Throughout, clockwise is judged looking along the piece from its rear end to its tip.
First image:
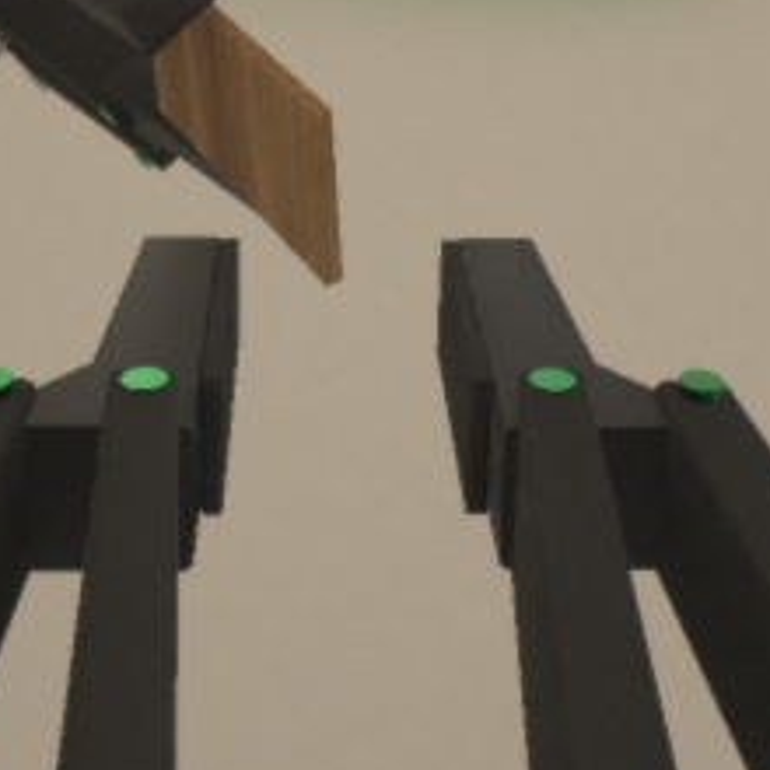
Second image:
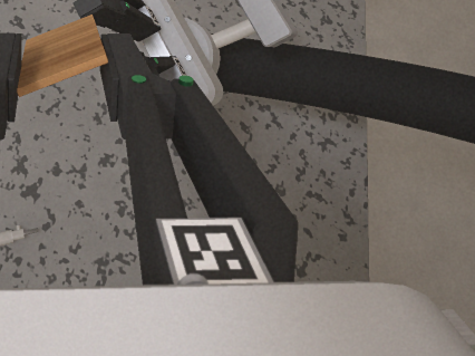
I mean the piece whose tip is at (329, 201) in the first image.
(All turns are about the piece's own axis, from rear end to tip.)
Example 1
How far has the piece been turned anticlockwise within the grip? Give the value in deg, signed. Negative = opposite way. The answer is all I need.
22

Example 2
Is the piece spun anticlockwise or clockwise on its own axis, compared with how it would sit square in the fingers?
anticlockwise

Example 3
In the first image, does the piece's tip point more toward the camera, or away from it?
toward
